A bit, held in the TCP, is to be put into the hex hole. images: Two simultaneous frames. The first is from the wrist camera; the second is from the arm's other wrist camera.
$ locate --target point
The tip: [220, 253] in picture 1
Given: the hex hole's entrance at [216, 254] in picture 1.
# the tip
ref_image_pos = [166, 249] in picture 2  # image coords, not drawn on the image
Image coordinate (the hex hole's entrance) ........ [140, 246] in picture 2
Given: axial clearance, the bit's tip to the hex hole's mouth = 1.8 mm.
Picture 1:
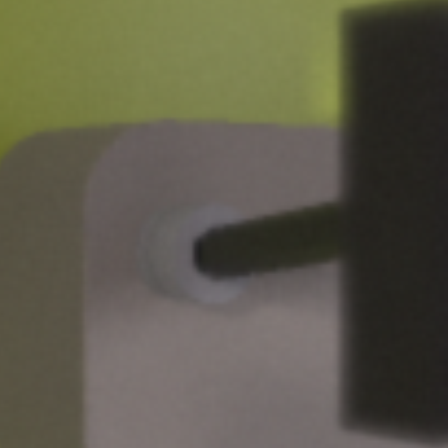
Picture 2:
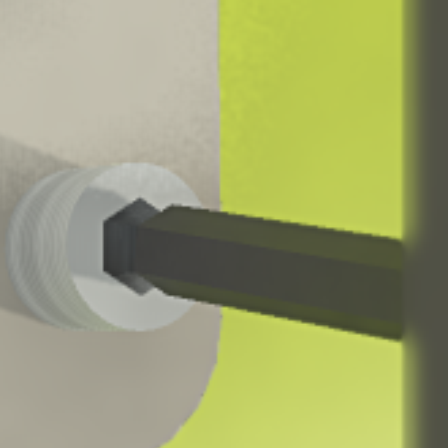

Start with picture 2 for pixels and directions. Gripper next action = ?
Tilt the bit's tail end 7° toward the top of the picture, pivoting on its tip. Shift the bit 1 mm to the near side. Then push it straight in.
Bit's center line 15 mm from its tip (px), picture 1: [303, 237]
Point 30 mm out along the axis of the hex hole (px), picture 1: [405, 264]
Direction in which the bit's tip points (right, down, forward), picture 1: [-0.61, 0.12, 0.78]
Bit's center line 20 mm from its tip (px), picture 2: [373, 285]
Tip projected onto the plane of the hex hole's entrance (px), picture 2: [149, 249]
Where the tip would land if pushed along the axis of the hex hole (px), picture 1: [210, 252]
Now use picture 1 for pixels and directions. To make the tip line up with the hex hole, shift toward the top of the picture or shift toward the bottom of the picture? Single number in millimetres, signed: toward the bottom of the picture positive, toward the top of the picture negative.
0
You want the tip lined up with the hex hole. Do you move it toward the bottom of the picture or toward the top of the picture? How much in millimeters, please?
0 mm
